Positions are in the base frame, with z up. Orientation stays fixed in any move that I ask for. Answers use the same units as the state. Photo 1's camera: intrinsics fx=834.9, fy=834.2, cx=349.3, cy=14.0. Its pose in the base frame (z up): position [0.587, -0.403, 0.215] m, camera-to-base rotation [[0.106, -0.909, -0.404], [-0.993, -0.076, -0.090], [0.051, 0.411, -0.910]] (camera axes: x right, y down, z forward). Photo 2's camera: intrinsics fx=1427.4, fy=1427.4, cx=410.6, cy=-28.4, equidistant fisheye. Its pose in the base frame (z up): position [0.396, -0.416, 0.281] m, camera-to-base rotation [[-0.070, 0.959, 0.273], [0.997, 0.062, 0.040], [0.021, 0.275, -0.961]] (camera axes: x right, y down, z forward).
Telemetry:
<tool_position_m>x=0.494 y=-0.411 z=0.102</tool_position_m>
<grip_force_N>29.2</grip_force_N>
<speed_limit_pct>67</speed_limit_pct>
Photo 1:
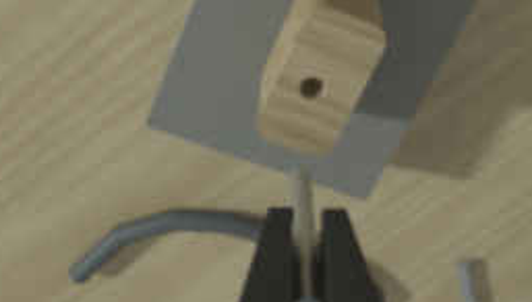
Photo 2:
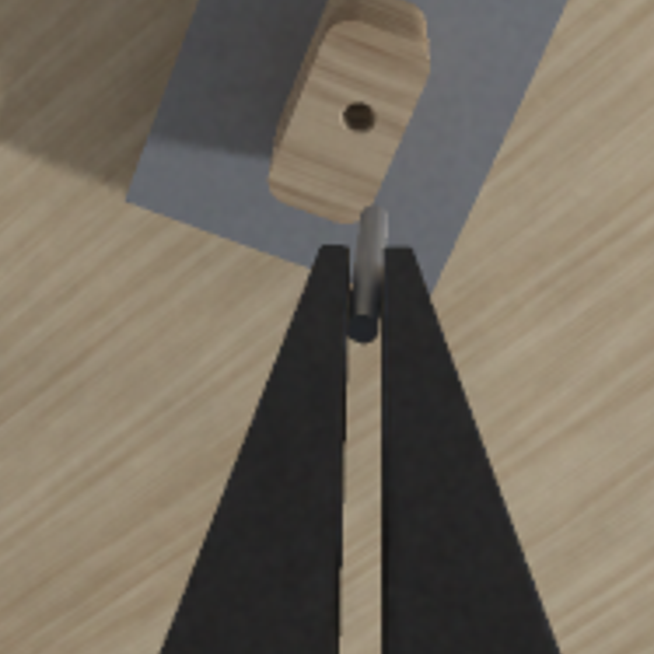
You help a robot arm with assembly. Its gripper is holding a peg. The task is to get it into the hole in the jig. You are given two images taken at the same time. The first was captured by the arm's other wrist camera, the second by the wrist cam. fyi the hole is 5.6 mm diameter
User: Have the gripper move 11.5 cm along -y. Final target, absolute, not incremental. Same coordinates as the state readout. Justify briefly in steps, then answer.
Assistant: Now at x=0.494 y=-0.411 z=0.102
Move by x=0.000 y=-0.115 z=0.000
x: 0.494 + 0.000 = 0.494
y: -0.411 - 0.115 = -0.526
z: 0.102 + 0.000 = 0.102
Answer: x=0.494 y=-0.526 z=0.102
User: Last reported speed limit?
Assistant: 67%
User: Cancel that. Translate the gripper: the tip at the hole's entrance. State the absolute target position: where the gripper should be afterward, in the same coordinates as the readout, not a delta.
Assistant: x=0.493 y=-0.414 z=0.064
